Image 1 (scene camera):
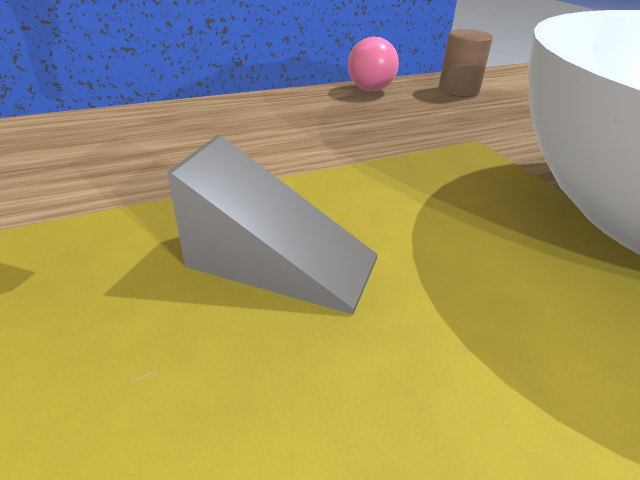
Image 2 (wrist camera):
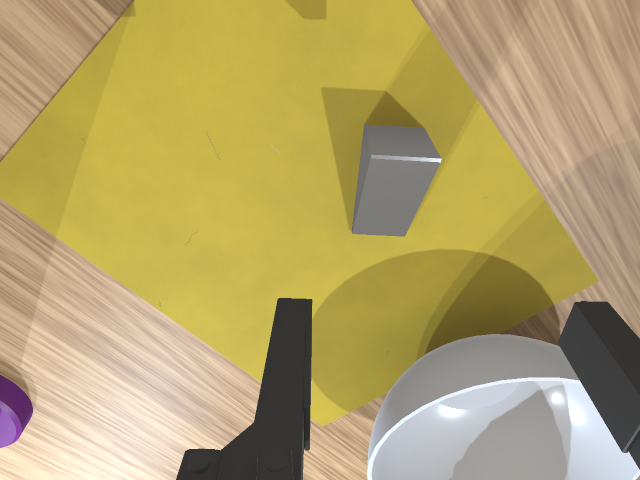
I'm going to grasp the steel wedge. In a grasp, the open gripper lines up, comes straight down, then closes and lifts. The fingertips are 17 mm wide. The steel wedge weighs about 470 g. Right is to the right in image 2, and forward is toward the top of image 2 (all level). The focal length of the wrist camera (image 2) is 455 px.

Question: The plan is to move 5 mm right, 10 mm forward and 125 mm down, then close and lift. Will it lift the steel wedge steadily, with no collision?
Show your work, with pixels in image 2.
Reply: Open fingertips: (325, 140) and (474, 142)
Their height above the table: 25 mm
Way in: clear.
The fingers overlap it by 19 mm from their tips.
Width at the pads: 34 mm
Once gripped, the pads press on it head-on.
Weight: about 470 g
Center of mass: (391, 178), 24 mm horizontally from the middle of where it's gripped
The pads can hold that.
Answer: Yes
